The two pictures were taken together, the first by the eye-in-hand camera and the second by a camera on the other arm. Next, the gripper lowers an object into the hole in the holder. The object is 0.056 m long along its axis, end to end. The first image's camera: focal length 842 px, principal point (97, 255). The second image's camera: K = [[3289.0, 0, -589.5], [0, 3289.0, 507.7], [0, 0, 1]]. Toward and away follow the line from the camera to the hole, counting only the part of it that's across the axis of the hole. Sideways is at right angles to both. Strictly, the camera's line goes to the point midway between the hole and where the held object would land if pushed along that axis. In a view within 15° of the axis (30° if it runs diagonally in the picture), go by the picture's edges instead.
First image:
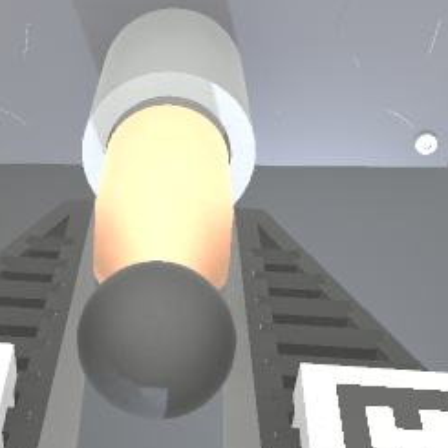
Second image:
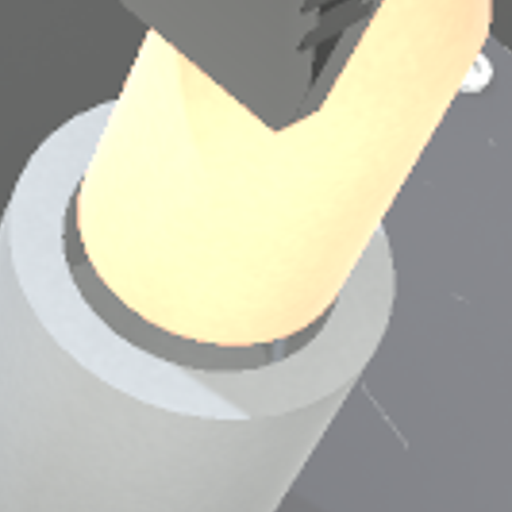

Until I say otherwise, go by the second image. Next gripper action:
It's lined up and straight, so guide it straight in.
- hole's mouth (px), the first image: (167, 155)
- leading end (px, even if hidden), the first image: (166, 161)
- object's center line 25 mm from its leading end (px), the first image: (162, 238)
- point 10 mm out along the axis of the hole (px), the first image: (166, 182)
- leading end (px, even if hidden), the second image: (211, 232)
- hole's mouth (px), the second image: (201, 251)
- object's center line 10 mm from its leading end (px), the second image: (253, 149)
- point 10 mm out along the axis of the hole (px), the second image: (243, 170)
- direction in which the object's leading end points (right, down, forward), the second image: [-0.07, 0.48, 0.87]
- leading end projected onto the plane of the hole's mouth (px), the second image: (202, 249)
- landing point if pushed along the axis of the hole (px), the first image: (166, 156)
